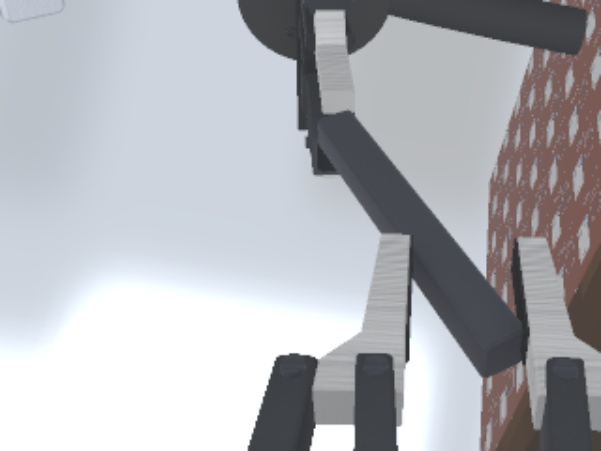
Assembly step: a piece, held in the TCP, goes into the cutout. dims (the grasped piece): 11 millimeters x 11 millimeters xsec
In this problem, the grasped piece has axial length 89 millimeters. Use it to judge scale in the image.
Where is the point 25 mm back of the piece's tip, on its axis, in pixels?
(371, 176)
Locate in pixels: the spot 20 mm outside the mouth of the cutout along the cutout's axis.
(342, 198)
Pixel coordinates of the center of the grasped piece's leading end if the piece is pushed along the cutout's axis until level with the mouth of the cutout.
(334, 124)
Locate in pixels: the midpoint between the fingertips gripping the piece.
(462, 252)
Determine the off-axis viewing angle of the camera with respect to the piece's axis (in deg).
40.8 deg
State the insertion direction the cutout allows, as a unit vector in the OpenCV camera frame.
[-0.19, -0.53, 0.82]
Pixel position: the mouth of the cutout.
(336, 156)
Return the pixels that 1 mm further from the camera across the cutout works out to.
2.7
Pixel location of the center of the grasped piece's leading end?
(334, 127)
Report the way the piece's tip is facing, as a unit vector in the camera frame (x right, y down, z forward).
[-0.49, -0.50, 0.71]
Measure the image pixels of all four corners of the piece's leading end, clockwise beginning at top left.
(318, 118), (349, 109), (350, 137), (320, 145)
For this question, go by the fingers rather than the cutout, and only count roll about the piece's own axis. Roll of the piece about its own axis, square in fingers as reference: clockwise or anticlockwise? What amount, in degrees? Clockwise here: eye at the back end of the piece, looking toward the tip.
clockwise, 0.8 deg
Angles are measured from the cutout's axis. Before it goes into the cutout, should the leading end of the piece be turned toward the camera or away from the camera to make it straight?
away
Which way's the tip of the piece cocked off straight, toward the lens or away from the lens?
Toward
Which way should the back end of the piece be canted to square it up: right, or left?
It should be canted left.
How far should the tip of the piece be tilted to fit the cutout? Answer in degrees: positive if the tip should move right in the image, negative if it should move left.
+17.9°
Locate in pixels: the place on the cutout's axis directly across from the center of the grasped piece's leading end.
(336, 159)
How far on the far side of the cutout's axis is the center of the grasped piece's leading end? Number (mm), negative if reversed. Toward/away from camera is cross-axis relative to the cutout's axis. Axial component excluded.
-11.4
